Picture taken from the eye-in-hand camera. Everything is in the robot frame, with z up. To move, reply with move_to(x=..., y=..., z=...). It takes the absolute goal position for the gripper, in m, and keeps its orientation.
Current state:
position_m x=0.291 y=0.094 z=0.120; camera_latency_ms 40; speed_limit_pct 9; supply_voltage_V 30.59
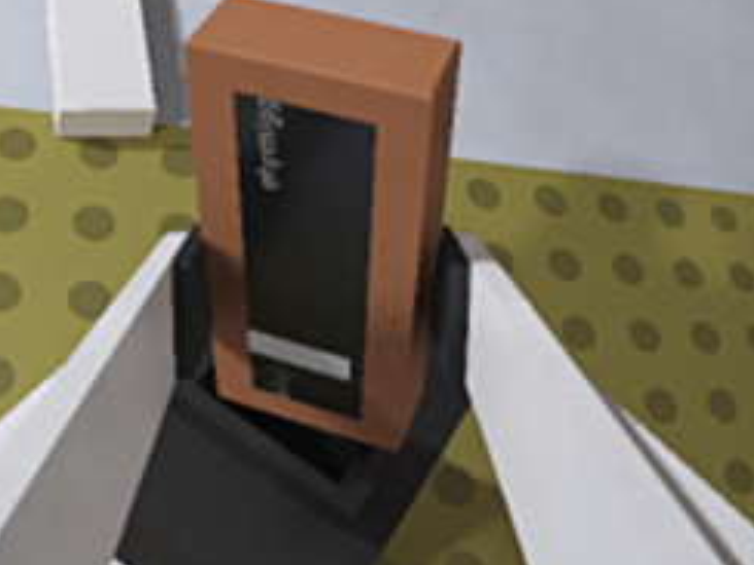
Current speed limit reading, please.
9%

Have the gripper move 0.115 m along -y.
move_to(x=0.291, y=-0.021, z=0.120)

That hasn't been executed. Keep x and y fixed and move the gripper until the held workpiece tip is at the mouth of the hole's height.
move_to(x=0.291, y=0.094, z=0.110)
